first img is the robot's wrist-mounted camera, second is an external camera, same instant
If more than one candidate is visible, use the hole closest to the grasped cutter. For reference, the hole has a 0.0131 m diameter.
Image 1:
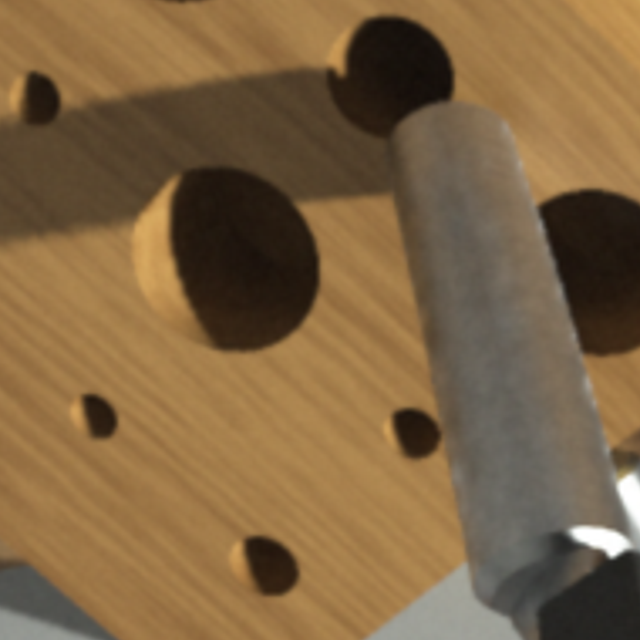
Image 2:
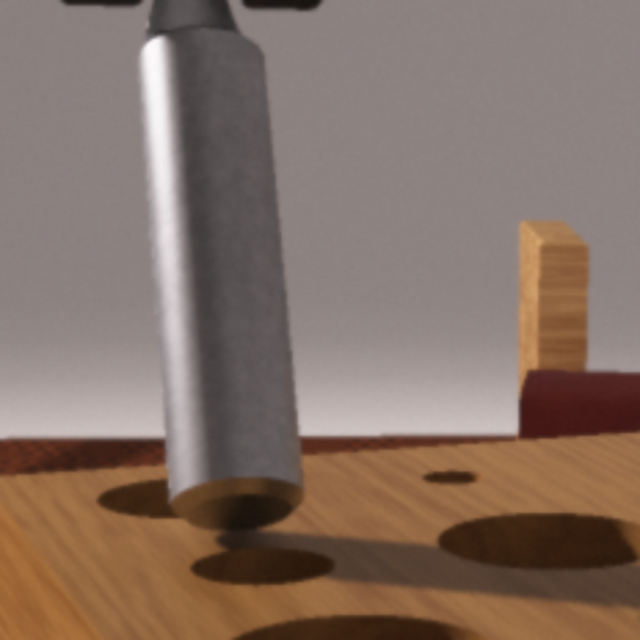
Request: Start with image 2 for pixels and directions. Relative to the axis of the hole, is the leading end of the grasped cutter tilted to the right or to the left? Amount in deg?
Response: Right, 3.6°
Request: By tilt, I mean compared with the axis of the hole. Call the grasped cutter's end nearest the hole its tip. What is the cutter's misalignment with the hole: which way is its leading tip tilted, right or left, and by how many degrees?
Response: Right, 3.6 degrees
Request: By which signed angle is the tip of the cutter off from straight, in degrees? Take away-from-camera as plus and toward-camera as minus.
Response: -34.0°
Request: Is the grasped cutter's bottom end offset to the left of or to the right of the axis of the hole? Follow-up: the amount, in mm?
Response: Left, 2.1 mm
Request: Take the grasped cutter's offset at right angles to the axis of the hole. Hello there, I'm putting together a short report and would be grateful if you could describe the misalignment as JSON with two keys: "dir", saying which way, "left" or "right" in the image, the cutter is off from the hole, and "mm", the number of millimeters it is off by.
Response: {"dir": "left", "mm": 2.1}
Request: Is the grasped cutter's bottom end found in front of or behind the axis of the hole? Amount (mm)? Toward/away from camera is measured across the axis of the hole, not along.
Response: Behind, 8.4 mm
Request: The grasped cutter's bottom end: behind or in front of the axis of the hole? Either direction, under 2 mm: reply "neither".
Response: Behind
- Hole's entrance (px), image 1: (390, 77)
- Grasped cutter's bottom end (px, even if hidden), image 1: (447, 143)
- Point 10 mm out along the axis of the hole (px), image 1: (361, 97)
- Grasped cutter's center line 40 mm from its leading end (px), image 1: (532, 473)
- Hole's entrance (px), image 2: (263, 566)
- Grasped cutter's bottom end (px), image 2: (239, 513)
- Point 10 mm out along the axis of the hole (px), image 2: (261, 459)
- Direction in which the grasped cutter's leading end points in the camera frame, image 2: [0.15, 0.93, -0.33]
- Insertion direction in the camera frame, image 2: [-0.03, 0.97, 0.22]
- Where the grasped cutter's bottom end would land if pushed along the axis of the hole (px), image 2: (239, 543)
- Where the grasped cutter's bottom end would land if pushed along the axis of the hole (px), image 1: (453, 137)
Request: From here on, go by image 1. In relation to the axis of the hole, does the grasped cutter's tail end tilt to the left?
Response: No
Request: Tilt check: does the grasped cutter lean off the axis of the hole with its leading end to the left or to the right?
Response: Left
